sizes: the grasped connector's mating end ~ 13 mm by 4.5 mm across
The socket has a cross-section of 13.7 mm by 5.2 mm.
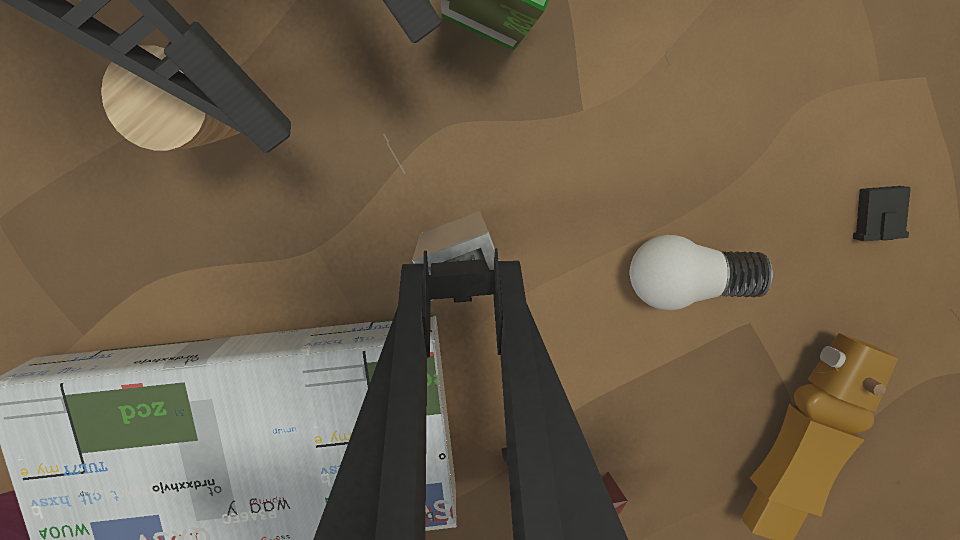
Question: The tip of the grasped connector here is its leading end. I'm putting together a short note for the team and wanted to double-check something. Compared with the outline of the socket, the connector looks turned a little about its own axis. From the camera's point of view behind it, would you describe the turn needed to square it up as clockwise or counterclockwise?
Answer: Counterclockwise
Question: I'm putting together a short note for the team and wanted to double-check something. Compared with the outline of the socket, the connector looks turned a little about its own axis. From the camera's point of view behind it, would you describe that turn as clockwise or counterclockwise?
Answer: Clockwise
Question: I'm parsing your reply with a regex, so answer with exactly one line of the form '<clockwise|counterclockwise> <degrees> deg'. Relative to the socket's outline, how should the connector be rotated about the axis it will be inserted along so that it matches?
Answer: counterclockwise 17 deg
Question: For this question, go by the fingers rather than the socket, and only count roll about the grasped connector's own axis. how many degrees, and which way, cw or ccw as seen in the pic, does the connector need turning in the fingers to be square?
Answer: 2° cw
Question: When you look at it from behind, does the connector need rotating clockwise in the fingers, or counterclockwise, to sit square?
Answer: clockwise
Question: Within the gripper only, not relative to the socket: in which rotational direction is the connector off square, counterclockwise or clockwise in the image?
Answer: Counterclockwise
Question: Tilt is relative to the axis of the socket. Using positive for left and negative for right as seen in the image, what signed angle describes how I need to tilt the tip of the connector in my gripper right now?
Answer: -2°
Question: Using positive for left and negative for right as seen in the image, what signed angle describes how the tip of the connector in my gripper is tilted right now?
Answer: 2°
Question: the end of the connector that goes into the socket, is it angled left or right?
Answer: left
